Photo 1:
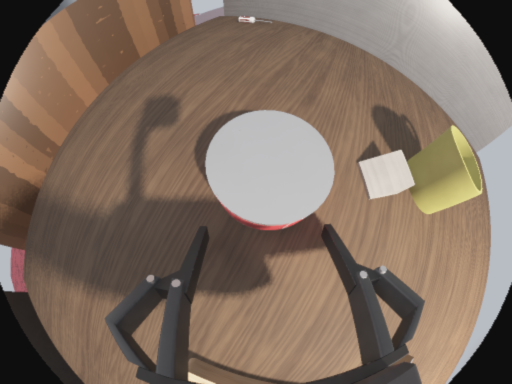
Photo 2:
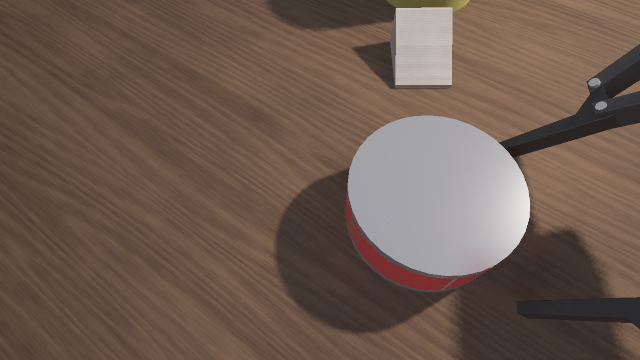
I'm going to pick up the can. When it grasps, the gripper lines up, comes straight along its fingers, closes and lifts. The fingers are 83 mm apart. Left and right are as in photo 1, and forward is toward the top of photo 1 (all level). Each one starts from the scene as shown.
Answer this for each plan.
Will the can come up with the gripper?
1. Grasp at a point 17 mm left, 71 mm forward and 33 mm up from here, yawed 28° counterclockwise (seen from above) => No
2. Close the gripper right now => No
